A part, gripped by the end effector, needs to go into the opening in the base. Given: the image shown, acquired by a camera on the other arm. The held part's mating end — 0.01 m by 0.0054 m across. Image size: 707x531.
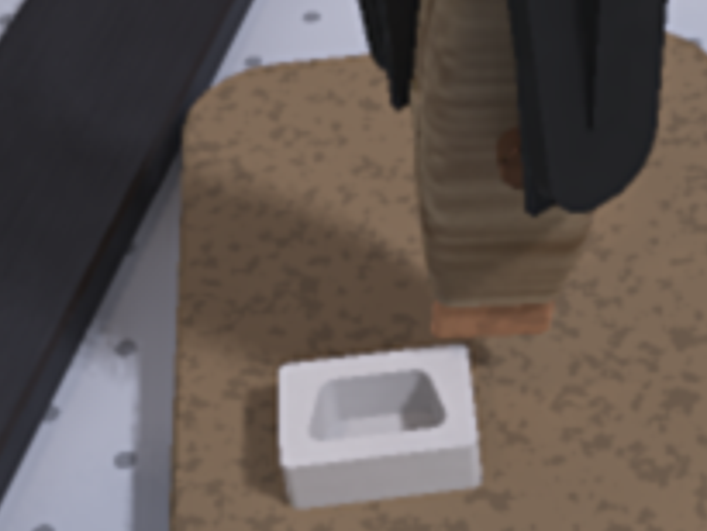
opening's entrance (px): (376, 403)
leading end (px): (487, 313)
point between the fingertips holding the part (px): (512, 131)
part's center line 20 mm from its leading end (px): (510, 139)
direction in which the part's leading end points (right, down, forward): [-0.13, 0.69, 0.71]
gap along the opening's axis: 2.5 mm
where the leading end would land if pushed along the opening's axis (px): (489, 333)
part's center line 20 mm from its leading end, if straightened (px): (470, 131)
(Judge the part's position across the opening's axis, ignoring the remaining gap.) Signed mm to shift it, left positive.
10.0 mm
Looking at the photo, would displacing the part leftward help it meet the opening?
Yes
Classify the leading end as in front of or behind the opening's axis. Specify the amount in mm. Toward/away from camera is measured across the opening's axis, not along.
behind, 6.3 mm
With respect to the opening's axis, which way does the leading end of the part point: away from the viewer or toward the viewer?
away
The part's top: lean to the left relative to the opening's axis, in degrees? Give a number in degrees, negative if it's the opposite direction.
-8
